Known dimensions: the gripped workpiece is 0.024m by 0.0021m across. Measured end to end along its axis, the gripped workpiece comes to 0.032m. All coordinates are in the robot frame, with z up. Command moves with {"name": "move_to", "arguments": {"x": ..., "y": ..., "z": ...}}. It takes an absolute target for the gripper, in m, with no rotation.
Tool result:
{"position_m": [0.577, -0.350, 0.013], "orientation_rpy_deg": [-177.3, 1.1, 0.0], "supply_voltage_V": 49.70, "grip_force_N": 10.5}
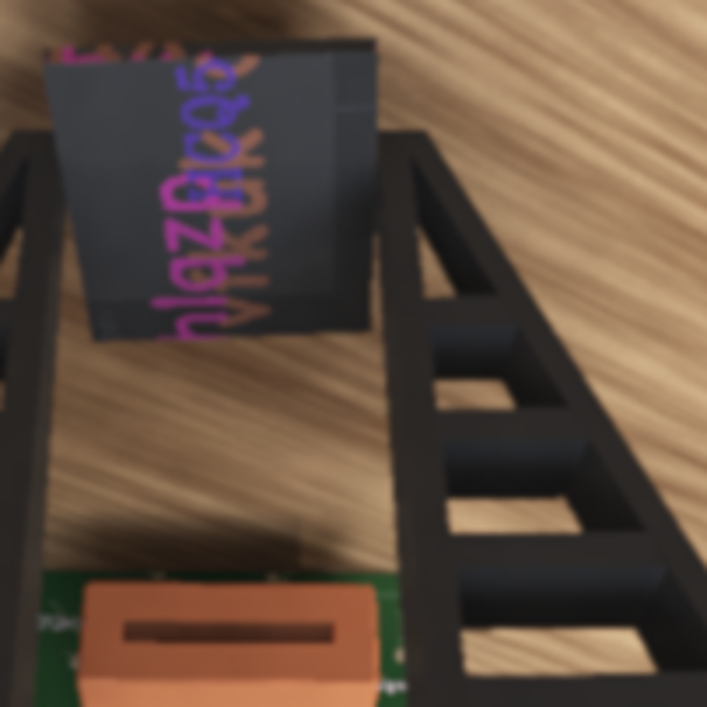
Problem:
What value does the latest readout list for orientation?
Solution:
[-177.3, 1.1, 0.0]
